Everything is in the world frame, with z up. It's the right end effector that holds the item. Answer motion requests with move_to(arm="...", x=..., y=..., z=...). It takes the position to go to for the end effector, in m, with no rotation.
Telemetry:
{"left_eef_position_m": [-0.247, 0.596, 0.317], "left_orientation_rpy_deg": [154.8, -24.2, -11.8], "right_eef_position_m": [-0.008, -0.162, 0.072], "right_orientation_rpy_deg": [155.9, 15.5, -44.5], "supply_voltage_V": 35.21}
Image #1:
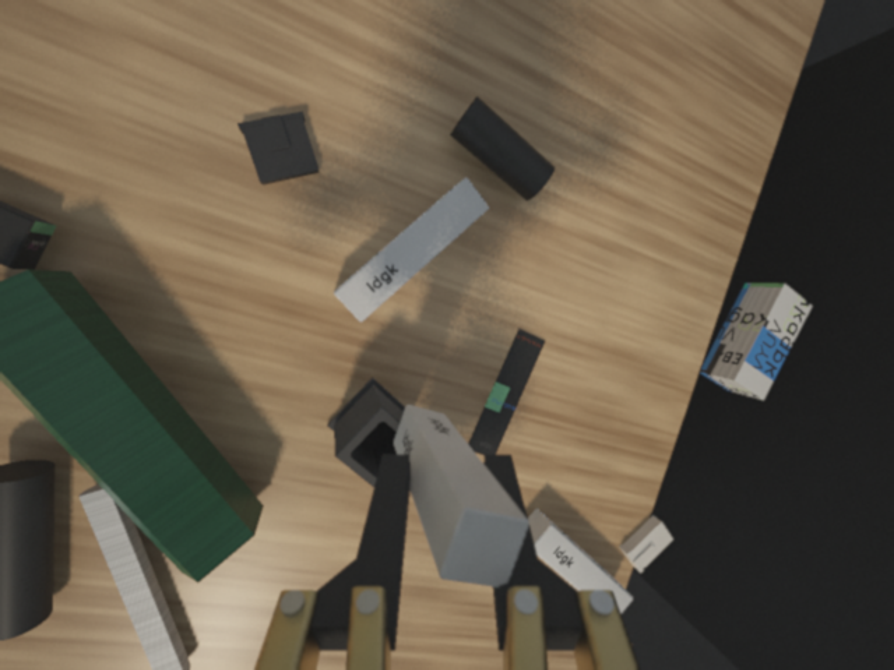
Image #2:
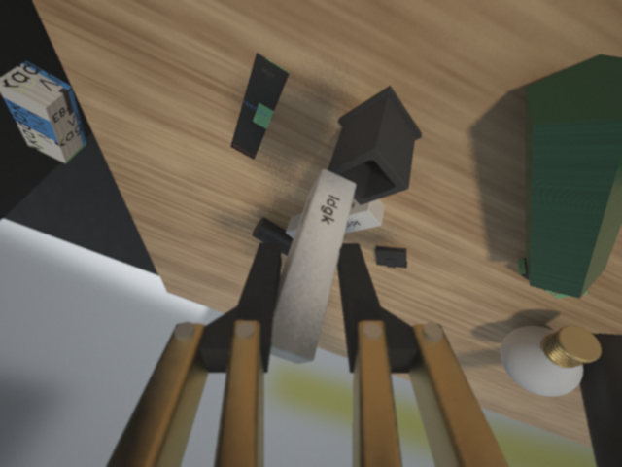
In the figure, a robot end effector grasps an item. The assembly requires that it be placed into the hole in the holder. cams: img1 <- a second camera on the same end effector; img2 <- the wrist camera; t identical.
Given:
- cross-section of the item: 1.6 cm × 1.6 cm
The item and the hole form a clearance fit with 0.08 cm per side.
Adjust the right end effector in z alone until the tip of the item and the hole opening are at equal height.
move_to(arm="right", x=-0.008, y=-0.162, z=0.072)
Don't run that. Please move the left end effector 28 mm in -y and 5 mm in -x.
move_to(arm="left", x=-0.252, y=0.568, z=0.317)
